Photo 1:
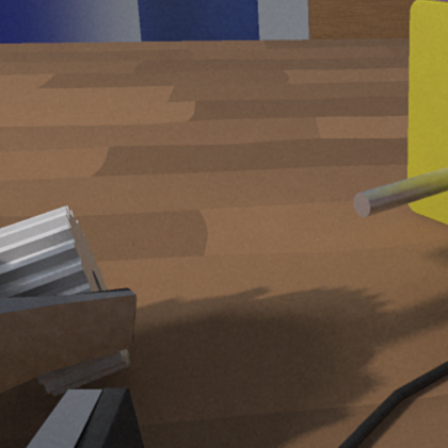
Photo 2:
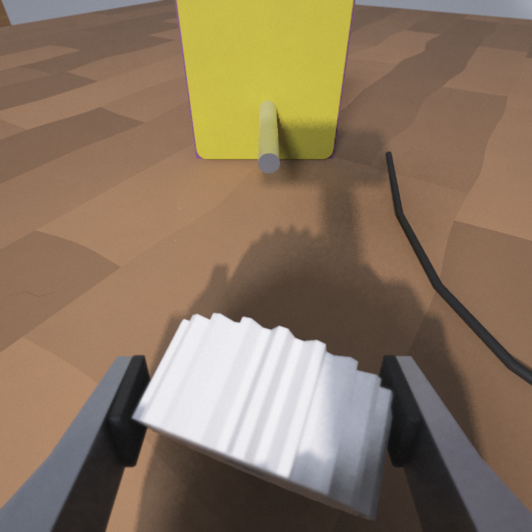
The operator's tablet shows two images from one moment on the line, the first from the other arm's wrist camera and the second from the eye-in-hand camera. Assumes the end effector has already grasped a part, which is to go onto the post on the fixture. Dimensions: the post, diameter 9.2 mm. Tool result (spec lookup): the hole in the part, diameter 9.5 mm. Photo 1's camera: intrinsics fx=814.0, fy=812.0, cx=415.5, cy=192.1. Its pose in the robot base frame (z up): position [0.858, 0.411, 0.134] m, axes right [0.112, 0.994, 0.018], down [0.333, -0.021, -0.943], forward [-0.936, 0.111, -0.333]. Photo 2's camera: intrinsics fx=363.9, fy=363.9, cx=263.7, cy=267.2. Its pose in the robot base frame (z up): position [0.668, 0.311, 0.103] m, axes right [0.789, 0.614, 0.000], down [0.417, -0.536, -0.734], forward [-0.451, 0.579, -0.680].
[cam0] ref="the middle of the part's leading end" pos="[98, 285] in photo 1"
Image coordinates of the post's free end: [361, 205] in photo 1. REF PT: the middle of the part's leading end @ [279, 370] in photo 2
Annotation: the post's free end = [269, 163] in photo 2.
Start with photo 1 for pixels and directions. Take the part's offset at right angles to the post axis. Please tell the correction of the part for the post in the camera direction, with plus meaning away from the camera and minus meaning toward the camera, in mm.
+1.5 mm

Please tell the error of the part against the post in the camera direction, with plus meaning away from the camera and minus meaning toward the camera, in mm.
-1.5 mm

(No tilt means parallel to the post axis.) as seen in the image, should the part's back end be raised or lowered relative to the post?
it should be raised.

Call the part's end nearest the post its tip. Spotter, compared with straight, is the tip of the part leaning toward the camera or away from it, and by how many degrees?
Toward the camera, 24°

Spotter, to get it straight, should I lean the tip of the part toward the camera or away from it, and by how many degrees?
Away from the camera, 24°
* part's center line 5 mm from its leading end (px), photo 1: [80, 292]
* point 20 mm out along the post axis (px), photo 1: [317, 218]
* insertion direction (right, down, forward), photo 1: [0.72, -0.22, 0.66]
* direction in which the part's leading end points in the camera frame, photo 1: [0.89, -0.35, 0.29]
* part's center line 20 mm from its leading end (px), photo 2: [246, 468]
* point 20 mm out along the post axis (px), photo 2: [269, 188]
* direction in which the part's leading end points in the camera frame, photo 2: [0.34, -0.80, 0.50]
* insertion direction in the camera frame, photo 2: [0.00, -0.68, 0.73]
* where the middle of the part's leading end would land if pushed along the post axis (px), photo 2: [272, 162]
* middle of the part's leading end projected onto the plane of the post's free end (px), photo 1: [364, 205]

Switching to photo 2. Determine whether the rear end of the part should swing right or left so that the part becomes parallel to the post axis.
right

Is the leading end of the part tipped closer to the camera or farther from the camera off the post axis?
closer
